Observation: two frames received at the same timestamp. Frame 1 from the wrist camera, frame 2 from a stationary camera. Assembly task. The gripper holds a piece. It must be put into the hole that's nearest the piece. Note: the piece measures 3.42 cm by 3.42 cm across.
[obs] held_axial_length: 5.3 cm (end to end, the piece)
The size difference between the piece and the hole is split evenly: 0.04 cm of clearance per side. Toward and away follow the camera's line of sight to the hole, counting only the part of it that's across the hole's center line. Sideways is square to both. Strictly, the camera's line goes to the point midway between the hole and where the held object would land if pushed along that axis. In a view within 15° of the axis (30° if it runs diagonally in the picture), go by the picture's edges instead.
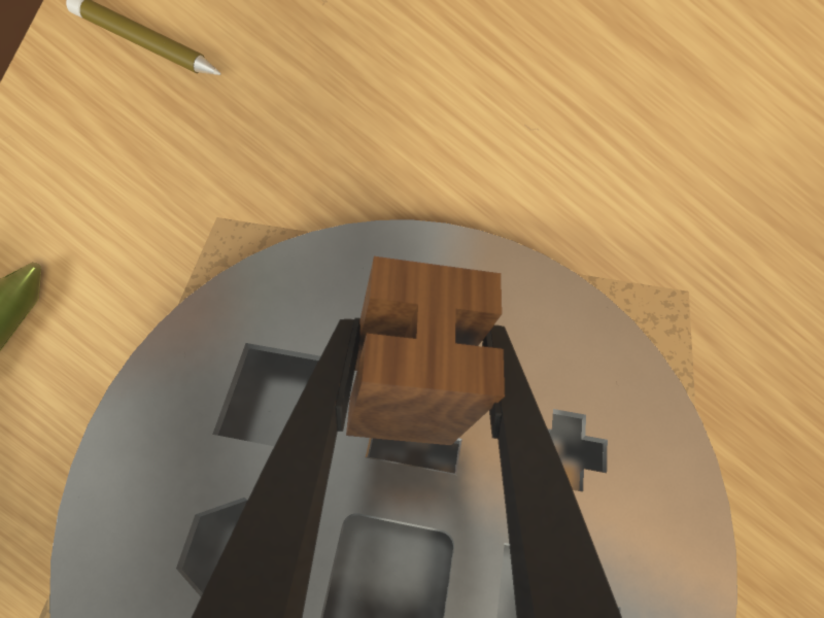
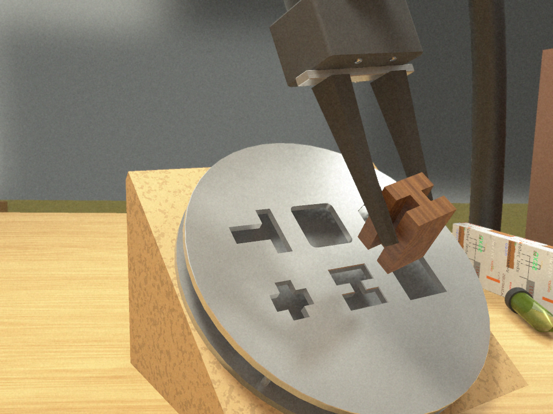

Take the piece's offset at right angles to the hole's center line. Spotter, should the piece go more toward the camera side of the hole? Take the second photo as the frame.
Yes

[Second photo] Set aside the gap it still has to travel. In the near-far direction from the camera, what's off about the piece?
It's too far from the camera.

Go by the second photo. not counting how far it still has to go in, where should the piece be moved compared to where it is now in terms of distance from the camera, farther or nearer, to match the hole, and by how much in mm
nearer, 6.4 mm

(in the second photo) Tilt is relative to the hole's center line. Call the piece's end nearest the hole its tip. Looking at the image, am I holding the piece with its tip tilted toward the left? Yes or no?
No

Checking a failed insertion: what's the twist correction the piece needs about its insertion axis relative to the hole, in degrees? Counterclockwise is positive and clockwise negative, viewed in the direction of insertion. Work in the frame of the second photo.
-8°

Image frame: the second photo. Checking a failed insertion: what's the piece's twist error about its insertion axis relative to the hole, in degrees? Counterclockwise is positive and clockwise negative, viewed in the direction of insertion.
8°

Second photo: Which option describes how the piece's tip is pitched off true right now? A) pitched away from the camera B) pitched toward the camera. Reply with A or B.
A

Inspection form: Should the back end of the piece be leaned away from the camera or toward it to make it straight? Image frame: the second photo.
The back end should be leaned 9° away from the camera.

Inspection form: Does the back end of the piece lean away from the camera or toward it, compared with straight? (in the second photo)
The back end leans 9° toward the camera.
